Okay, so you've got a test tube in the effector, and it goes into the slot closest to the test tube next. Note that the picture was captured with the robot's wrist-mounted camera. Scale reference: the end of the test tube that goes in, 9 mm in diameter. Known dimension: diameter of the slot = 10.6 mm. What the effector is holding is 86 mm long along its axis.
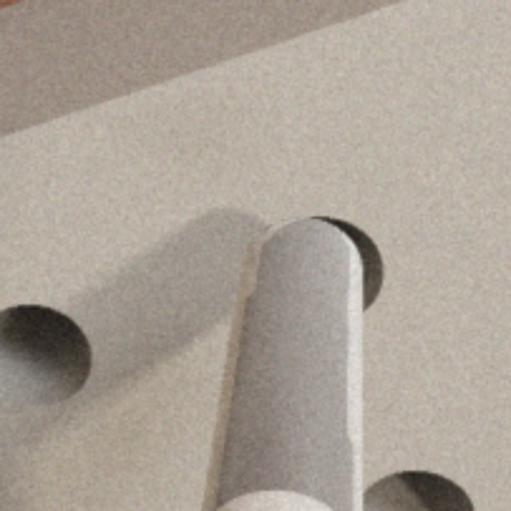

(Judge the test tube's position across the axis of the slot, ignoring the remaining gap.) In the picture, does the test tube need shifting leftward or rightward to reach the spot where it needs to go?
It needs shifting rightward.
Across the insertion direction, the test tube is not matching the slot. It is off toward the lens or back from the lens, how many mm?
Toward the lens, 8 mm.
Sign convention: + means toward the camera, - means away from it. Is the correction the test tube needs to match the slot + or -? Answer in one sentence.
The correction is -.
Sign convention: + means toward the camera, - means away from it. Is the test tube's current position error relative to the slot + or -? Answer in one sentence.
The error is +.
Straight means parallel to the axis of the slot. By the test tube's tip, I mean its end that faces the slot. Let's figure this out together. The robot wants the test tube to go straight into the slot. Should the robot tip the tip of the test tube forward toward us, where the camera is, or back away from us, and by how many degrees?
Forward toward us, 5 degrees.
